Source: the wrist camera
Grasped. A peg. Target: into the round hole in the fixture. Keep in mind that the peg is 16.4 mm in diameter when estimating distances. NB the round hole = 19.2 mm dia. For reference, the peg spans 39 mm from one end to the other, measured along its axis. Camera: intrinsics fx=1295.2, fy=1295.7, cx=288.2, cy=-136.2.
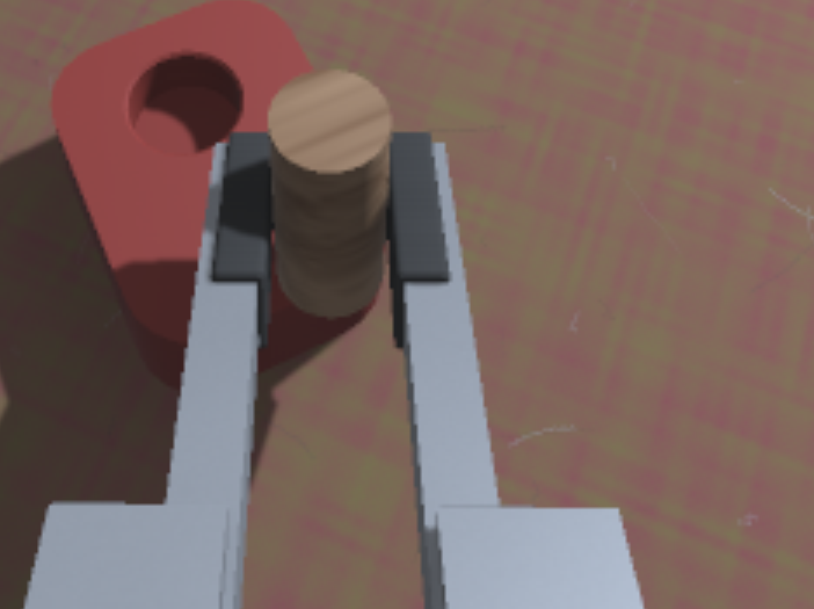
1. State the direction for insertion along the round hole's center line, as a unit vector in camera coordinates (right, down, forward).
[0.01, 0.66, 0.75]
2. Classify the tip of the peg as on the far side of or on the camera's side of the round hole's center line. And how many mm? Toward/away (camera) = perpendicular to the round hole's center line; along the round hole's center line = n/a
31.4 mm to the camera's side
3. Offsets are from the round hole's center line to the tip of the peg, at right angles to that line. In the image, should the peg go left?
Yes
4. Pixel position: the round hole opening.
(184, 101)
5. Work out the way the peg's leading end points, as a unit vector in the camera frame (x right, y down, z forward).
[0.03, 0.72, 0.69]
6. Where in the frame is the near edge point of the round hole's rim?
(185, 152)
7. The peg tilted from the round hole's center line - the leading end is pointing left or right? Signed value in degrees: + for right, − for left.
1
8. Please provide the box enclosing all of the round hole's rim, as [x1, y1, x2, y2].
[127, 54, 240, 152]
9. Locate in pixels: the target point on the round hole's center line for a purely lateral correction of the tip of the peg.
(183, 99)
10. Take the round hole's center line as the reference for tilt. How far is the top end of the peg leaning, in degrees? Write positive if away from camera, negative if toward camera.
+5°
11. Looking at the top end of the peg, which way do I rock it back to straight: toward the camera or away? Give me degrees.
Toward the camera, 5°
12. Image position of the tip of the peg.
(330, 267)
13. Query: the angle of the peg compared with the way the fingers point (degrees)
68
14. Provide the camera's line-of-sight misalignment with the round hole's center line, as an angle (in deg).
31
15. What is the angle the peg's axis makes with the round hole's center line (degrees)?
5
